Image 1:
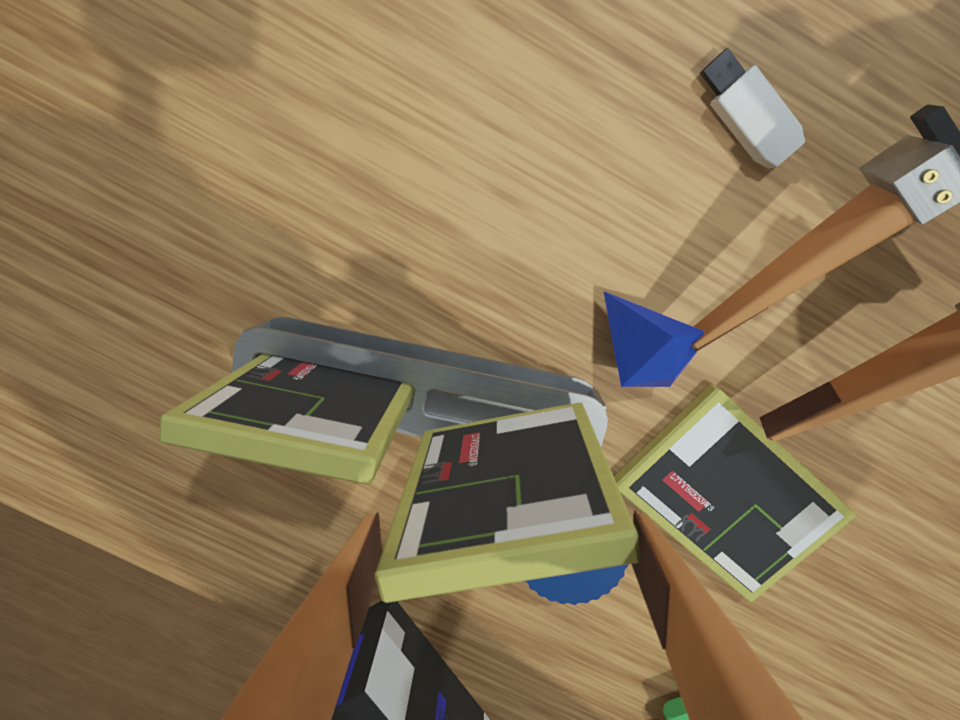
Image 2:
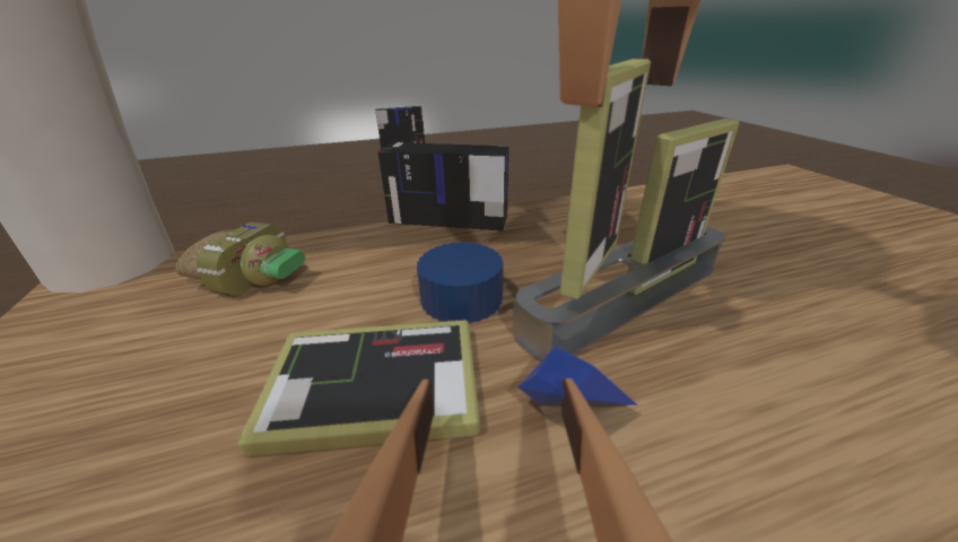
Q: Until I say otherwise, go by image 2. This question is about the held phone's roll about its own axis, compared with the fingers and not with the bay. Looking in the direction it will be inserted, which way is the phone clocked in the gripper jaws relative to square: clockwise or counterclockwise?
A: Counterclockwise

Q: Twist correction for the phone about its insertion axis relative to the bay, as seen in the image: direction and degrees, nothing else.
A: clockwise 24°
